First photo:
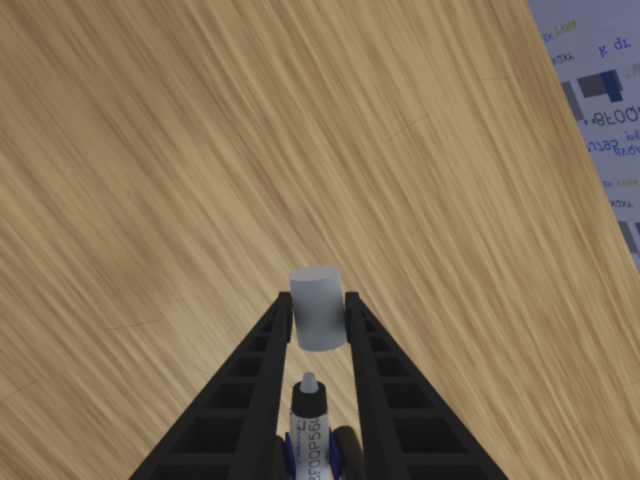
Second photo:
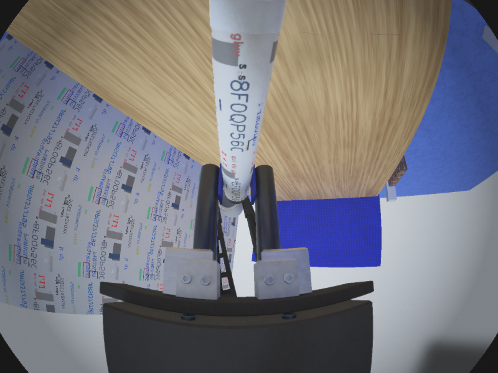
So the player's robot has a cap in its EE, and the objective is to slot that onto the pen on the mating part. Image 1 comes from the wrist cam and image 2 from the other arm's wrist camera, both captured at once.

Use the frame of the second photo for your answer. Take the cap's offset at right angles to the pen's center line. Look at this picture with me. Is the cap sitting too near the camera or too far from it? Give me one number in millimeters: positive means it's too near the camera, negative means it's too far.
-4.6 mm
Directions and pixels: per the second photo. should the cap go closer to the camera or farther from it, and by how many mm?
closer to the camera, 4.6 mm
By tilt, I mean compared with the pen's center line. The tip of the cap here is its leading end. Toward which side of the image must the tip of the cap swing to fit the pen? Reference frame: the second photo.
Right
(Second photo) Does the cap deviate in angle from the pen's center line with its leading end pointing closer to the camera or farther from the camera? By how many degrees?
1.7° closer
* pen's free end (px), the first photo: [309, 374]
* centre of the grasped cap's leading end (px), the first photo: [322, 340]
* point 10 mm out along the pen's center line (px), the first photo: [309, 351]
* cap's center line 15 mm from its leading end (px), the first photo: [318, 305]
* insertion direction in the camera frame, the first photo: [0.00, 0.97, 0.24]
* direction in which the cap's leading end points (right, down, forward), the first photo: [0.12, 0.97, 0.23]
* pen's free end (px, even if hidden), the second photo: [236, 198]
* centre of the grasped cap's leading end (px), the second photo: [228, 197]
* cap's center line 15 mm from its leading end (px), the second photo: [230, 203]
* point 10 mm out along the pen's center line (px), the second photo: [236, 202]
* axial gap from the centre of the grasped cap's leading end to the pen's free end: 11.6 mm
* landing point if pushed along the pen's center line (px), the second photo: [227, 192]
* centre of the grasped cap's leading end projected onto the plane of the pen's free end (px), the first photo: [322, 367]
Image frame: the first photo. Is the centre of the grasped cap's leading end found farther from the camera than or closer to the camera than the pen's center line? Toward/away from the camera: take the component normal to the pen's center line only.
farther
